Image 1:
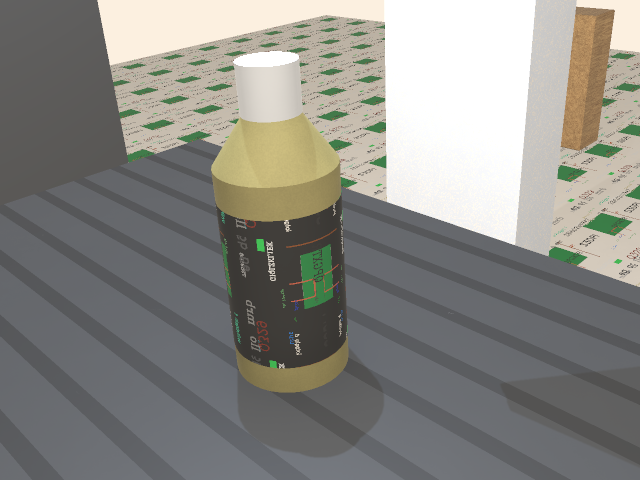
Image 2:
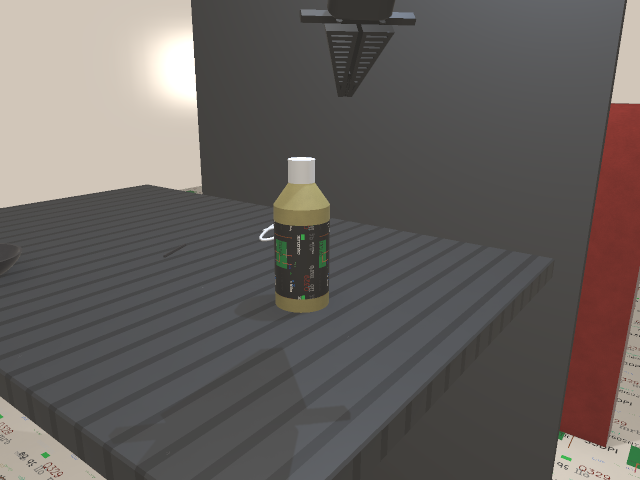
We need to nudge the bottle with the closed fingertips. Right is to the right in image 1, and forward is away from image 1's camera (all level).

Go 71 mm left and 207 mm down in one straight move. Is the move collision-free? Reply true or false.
false
